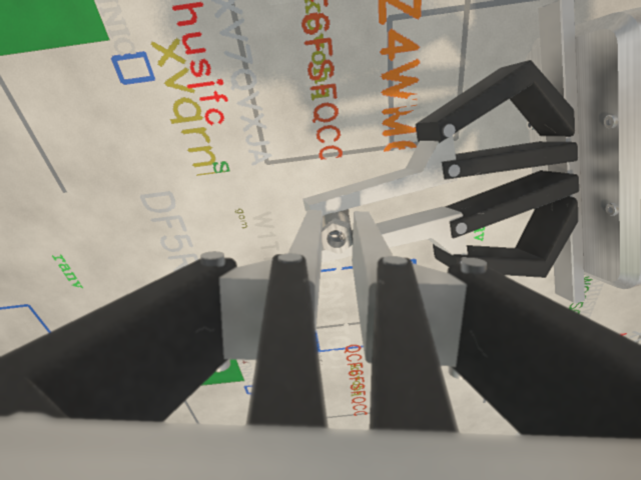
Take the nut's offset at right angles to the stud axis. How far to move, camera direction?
4.0 mm away from the camera.

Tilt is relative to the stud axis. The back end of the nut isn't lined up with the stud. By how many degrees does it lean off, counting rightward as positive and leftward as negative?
-6°

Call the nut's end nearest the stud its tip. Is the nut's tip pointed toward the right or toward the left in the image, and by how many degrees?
Toward the right, 6°

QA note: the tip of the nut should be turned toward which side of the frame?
Left

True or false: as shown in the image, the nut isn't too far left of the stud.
True

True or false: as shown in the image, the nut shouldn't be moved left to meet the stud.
False
